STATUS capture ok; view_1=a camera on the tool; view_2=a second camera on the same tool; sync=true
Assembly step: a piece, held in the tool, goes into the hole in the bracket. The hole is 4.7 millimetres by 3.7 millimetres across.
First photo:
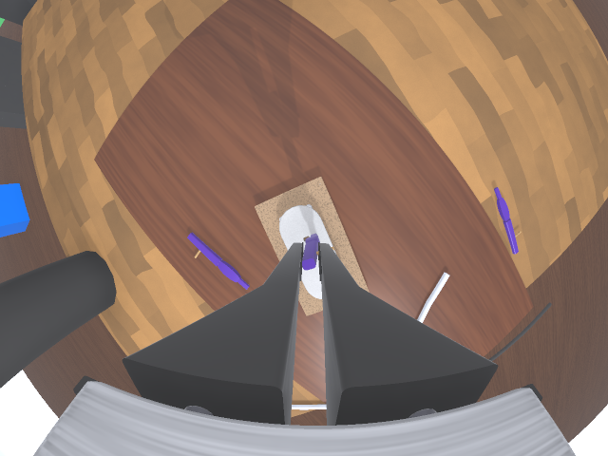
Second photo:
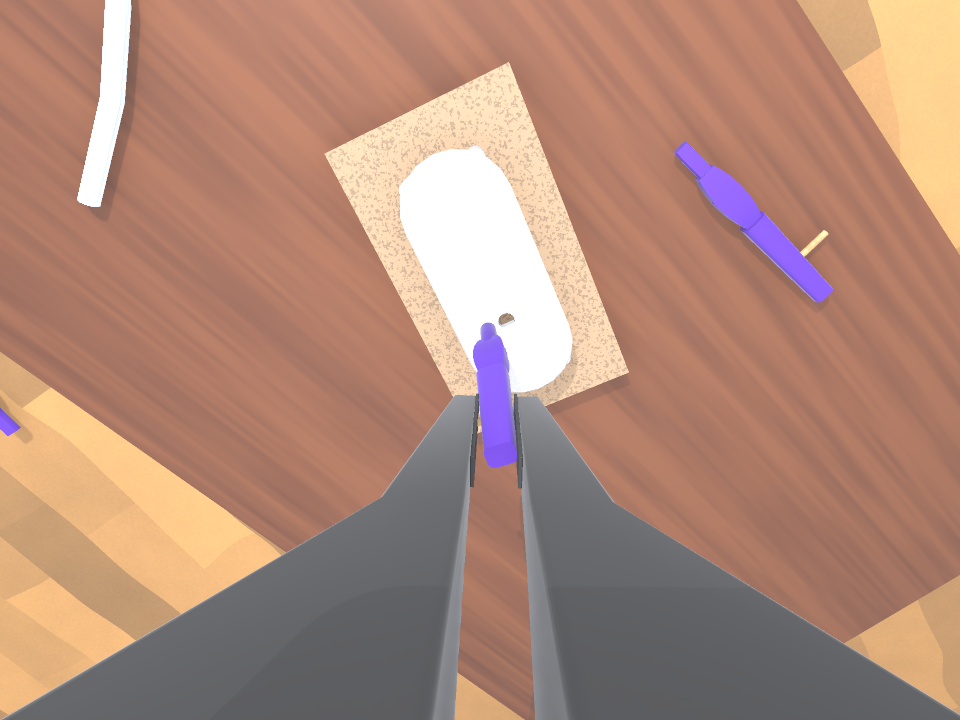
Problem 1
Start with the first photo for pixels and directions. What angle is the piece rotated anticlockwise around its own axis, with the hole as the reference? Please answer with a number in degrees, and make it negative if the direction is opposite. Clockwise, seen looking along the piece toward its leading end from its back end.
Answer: -6

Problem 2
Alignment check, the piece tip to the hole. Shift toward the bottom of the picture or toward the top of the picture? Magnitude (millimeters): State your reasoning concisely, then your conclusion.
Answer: Leading end at (314, 235), hole at (306, 238)
Gap along the axis ≈ 0.2 mm
Pushed straight in, it lands at (314, 235)
Its miss has a component of 3.5 px toward the top of the picture
Scale that way ≈ 1.43 px/mm
Offset = 3.5 / 1.43 = 2.4 mm
=> 2.4 mm down
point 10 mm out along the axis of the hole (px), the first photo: (305, 242)
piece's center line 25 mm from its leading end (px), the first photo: (312, 243)
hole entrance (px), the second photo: (506, 320)
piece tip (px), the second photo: (488, 329)
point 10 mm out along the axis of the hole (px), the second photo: (508, 333)
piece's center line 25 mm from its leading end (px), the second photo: (491, 366)
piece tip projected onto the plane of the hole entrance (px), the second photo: (488, 329)
